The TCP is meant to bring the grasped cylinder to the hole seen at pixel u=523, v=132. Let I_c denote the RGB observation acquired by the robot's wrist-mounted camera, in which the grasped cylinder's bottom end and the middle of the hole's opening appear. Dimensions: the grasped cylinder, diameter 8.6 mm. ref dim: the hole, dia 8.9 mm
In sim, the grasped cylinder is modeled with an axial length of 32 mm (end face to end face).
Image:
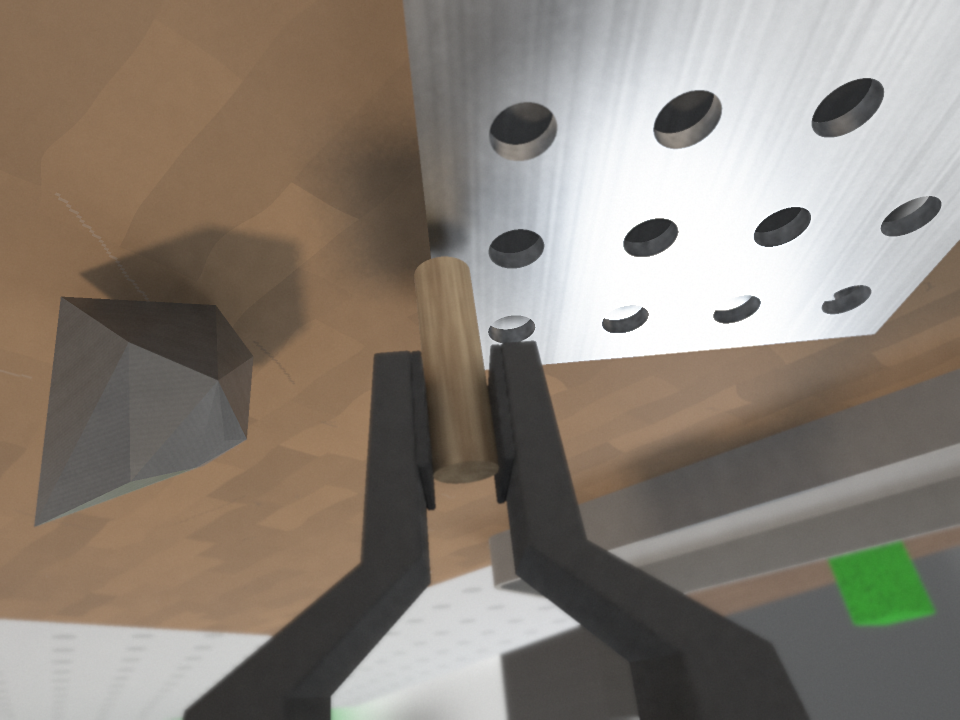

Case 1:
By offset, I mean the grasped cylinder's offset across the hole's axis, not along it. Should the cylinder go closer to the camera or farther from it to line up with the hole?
Closer

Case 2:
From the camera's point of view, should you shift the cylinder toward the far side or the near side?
The near side

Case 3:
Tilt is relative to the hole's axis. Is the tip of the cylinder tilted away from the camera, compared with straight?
No

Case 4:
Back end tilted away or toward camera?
away

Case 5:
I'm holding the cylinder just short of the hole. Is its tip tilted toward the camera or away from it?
Toward the camera.

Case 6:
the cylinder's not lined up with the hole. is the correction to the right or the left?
to the right
